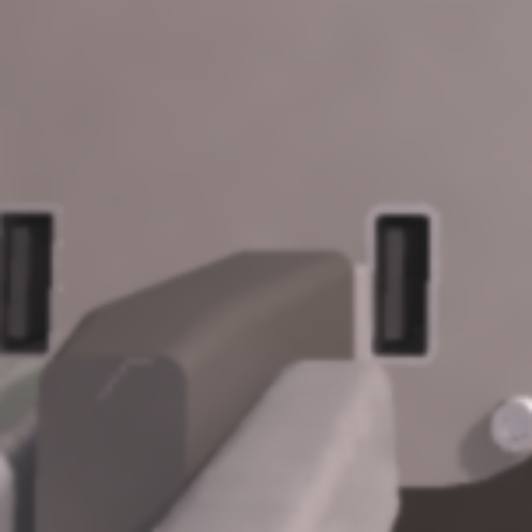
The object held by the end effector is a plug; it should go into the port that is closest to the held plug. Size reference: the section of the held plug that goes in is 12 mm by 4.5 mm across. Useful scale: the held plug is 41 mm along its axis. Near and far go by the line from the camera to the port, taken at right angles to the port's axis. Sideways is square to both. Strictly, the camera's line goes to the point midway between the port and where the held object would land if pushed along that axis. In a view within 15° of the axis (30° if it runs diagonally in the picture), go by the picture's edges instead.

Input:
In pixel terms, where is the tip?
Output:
(339, 342)
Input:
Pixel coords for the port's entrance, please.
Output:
(401, 285)
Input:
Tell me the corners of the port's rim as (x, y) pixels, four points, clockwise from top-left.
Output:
(375, 213), (431, 214), (427, 357), (371, 357)
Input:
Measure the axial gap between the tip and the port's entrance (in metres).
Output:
0.0171 m
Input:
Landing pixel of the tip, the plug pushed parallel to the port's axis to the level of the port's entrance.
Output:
(401, 308)
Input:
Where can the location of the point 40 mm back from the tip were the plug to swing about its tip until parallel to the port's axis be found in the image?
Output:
(92, 478)
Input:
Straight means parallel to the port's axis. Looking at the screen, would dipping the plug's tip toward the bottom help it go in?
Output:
Yes
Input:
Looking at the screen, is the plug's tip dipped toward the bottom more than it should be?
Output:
No
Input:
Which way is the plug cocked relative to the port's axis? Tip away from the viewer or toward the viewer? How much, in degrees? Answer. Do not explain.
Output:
Away, 1°
